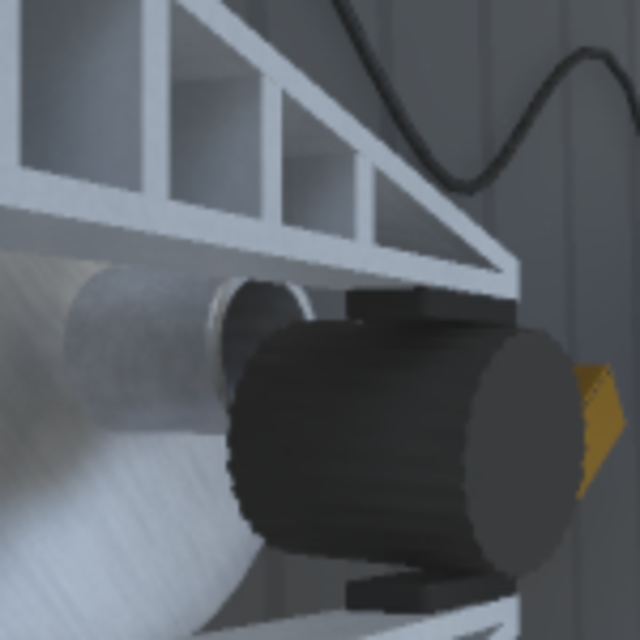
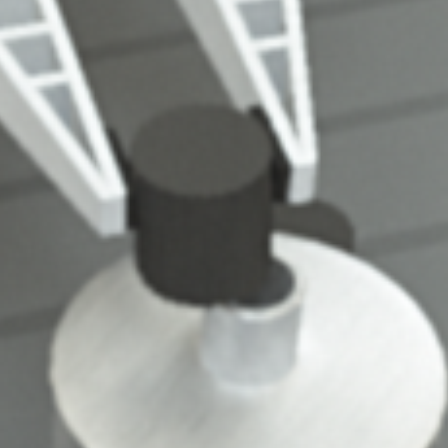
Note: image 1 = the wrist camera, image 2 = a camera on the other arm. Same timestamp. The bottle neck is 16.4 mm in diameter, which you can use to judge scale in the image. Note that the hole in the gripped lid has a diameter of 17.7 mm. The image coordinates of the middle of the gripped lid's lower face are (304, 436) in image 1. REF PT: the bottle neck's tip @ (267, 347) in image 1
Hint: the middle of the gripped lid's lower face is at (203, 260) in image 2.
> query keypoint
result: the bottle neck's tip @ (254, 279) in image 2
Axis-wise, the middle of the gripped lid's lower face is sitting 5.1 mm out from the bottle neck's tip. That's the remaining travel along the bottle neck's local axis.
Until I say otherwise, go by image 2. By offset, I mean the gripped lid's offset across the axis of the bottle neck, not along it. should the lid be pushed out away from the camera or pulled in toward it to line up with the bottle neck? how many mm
pushed out away from the camera, 1.7 mm
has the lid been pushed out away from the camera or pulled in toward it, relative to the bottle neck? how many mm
pulled in toward the camera, 1.7 mm
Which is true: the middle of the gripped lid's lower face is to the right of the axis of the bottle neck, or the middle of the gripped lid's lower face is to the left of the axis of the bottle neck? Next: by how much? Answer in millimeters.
8.3 mm left
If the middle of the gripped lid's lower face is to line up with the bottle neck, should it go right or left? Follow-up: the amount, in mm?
8.3 mm right
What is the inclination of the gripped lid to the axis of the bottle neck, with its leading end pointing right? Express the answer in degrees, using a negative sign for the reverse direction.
3
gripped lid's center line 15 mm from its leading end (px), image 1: (445, 446)
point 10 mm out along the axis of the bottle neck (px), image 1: (358, 345)
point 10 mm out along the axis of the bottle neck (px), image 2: (258, 234)
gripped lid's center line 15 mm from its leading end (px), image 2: (201, 190)
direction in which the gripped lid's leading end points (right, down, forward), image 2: [0.09, 0.73, 0.68]
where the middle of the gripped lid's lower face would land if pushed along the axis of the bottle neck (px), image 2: (201, 283)
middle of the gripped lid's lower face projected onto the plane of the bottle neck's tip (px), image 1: (258, 436)
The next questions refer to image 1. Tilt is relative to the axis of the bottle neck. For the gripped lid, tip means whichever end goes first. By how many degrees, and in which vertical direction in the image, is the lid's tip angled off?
3° up
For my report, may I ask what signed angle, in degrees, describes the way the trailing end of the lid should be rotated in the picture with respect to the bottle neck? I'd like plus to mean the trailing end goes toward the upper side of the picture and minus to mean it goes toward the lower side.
+3°
